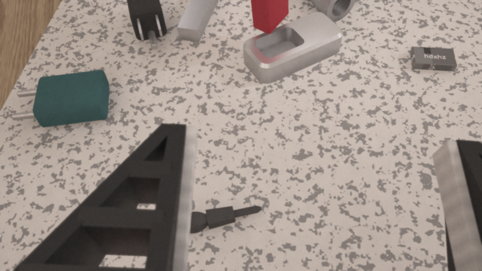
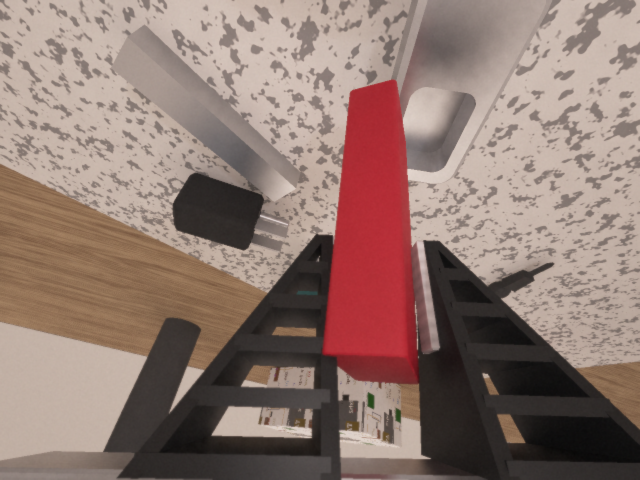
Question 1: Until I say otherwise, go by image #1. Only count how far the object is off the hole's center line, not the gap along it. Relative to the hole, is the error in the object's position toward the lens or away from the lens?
Away from the lens
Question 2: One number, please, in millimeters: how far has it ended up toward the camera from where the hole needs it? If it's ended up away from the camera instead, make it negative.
-17.4 mm
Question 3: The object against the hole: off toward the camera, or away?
away
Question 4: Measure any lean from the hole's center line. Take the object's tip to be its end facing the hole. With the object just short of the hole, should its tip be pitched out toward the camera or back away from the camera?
Out toward the camera
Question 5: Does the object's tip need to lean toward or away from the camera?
It needs to lean toward the camera.
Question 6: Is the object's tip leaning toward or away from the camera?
It's leaning away from the camera.
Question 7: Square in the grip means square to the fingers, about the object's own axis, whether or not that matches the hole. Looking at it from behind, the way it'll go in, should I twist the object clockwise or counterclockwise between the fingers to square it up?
clockwise
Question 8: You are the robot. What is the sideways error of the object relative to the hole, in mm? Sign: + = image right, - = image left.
-5.7 mm
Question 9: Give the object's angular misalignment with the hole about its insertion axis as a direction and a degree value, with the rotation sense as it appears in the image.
anticlockwise 24 deg
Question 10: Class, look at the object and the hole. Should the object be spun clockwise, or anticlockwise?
clockwise
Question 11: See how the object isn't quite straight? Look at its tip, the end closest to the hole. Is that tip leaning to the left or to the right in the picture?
Right
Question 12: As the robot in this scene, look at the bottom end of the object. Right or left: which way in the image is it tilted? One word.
right
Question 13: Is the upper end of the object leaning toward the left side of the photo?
Yes
